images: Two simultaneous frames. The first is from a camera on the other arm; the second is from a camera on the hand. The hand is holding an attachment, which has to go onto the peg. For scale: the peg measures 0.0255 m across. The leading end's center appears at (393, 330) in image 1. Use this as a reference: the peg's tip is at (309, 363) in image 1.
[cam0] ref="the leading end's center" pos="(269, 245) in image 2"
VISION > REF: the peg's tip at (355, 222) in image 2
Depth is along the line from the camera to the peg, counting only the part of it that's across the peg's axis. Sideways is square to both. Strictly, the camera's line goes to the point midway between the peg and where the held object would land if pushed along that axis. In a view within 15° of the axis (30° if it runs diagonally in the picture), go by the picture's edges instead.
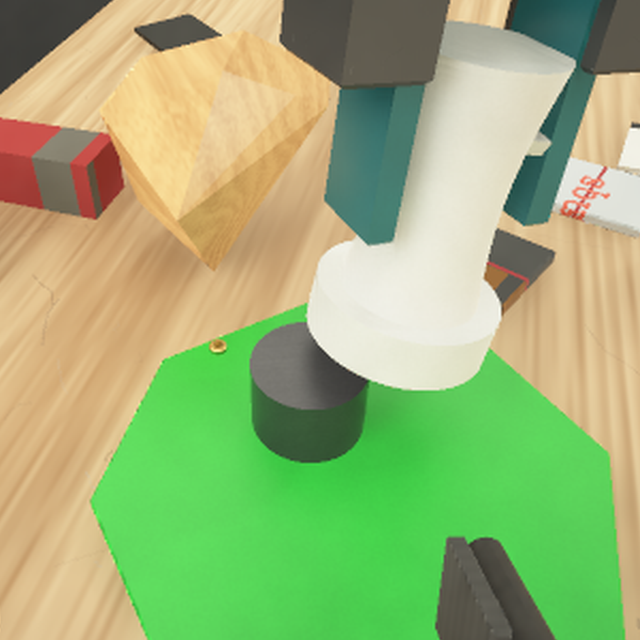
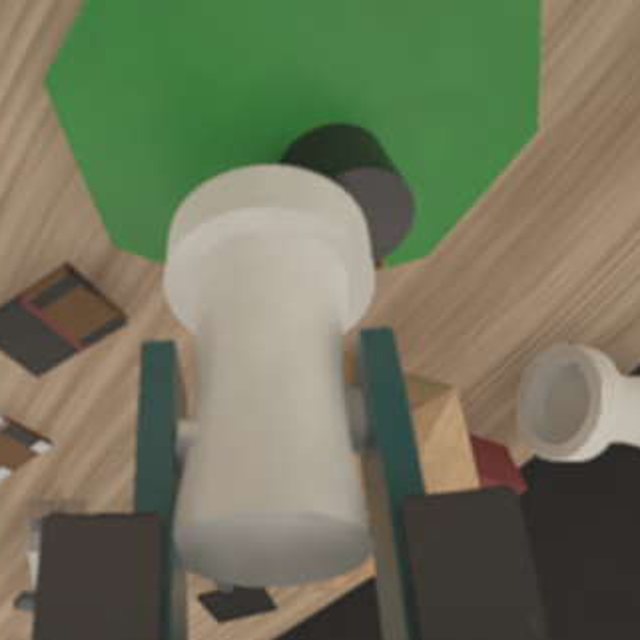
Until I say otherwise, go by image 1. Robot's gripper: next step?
Swing the attachment's rear end 9° to the left and 8° toward the viewer, pivoting on its leading end. Shift the attachment 16.7 mm to the left and 8.0 mm toward the viewer. Then guide it straight on.

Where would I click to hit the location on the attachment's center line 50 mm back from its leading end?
(467, 105)

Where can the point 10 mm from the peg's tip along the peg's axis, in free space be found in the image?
(310, 329)

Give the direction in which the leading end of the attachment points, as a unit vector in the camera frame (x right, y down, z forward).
[-0.12, 0.82, 0.56]

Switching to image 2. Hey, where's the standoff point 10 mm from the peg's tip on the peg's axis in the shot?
(371, 254)

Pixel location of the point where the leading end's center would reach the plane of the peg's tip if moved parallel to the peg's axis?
(264, 231)

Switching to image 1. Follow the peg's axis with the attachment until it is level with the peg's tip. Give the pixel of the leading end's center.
(391, 345)
